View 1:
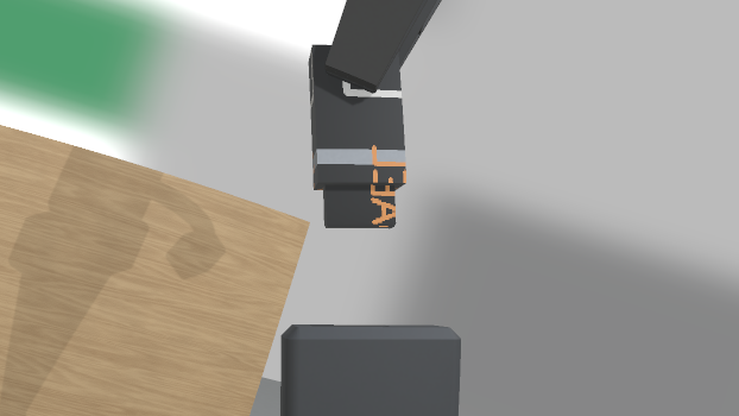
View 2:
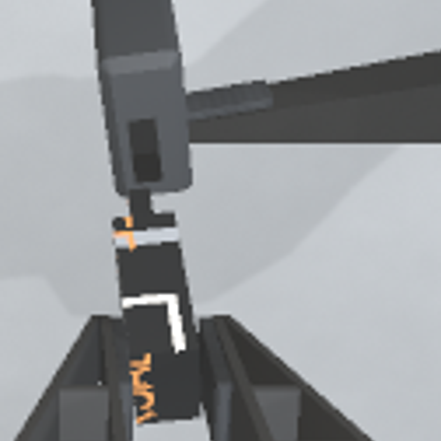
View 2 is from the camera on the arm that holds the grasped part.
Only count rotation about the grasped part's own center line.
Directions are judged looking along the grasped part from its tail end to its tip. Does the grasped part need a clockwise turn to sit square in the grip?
yes

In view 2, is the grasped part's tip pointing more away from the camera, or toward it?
away
